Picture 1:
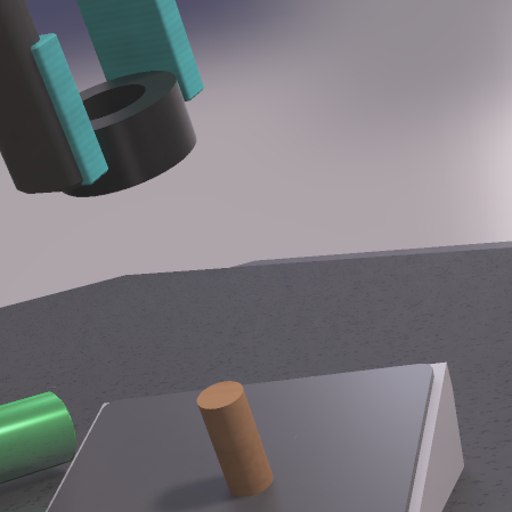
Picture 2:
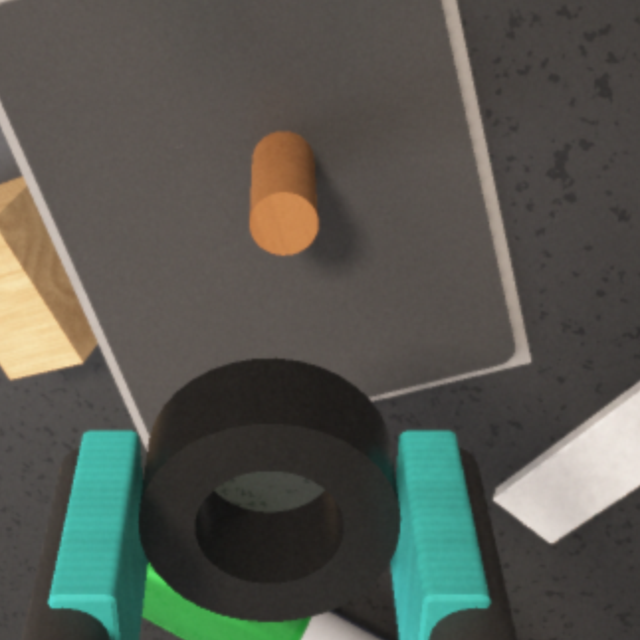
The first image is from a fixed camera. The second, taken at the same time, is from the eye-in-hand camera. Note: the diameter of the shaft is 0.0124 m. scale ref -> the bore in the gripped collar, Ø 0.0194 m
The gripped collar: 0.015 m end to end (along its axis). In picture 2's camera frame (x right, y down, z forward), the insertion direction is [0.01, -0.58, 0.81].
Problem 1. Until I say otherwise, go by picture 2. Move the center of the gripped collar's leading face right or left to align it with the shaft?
right
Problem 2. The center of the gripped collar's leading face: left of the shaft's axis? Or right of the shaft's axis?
left
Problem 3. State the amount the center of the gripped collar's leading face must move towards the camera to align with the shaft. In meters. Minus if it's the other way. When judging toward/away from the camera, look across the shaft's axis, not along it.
0.0048
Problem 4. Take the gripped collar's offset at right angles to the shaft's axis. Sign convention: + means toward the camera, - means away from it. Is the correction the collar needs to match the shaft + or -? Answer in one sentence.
The correction is +.
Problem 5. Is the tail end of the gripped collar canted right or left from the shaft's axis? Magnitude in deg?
0 degrees
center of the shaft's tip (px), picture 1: [219, 394]
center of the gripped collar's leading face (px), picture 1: [128, 162]
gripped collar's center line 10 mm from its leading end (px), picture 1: [112, 122]
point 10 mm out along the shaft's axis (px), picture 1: [208, 362]
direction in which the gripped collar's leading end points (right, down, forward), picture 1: [0.31, 0.80, 0.52]
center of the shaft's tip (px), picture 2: [284, 224]
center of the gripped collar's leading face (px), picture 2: [269, 459]
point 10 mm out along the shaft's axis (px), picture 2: [284, 249]
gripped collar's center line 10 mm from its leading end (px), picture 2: [269, 505]
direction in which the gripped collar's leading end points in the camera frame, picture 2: [0.00, -0.60, 0.80]
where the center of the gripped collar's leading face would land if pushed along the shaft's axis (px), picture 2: [271, 248]
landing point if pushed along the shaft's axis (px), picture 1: [209, 388]
